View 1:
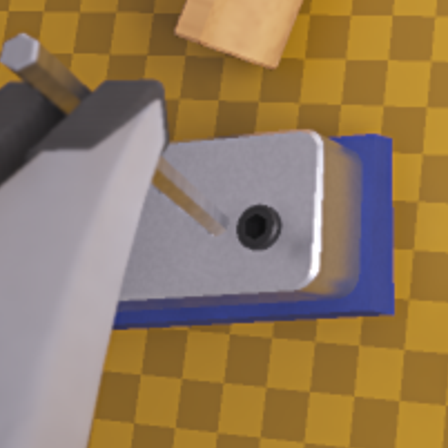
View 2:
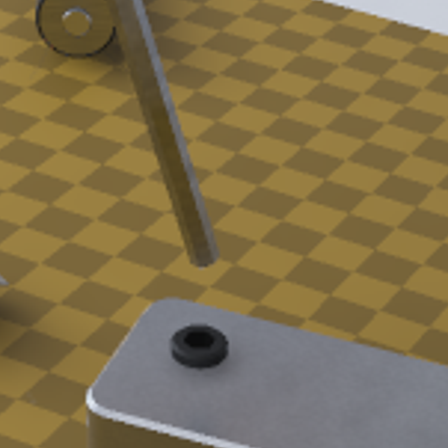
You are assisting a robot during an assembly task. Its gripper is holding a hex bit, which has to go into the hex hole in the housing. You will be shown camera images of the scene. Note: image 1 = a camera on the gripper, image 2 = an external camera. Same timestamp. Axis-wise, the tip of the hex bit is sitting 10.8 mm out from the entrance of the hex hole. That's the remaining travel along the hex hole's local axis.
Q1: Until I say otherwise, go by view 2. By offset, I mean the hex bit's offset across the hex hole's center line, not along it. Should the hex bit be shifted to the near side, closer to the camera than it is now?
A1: Yes
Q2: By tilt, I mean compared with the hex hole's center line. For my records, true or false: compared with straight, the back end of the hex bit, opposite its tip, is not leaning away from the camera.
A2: False
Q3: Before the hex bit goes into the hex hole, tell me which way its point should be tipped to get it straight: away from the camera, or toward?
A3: Away
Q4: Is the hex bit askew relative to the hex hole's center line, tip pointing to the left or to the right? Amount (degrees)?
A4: 16° right
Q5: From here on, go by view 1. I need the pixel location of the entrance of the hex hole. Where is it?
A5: [255, 226]
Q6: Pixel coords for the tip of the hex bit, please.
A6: [217, 224]
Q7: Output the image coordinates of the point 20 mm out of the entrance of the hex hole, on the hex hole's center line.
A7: [183, 205]
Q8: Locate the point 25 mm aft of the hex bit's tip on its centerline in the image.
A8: [165, 179]
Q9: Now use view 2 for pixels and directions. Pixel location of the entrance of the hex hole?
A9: [199, 339]
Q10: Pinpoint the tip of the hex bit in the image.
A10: [205, 260]
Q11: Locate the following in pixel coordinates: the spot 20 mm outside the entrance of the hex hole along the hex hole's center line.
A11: [202, 199]
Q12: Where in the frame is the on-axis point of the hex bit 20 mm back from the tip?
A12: [159, 112]
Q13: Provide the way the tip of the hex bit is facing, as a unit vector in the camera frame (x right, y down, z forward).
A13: [0.22, 0.73, 0.65]
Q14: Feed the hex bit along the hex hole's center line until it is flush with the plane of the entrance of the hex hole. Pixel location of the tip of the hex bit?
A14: [204, 333]
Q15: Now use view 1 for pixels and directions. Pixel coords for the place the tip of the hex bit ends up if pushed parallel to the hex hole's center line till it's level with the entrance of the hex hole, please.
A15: [254, 235]
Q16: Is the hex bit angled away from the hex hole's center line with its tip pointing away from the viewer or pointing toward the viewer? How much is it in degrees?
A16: 14° away
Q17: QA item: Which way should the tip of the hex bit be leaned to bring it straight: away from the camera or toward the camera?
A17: The tip should be leaned 14° toward the camera.
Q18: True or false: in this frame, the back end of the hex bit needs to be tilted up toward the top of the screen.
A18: False
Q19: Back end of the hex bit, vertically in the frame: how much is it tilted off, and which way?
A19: 8°, up
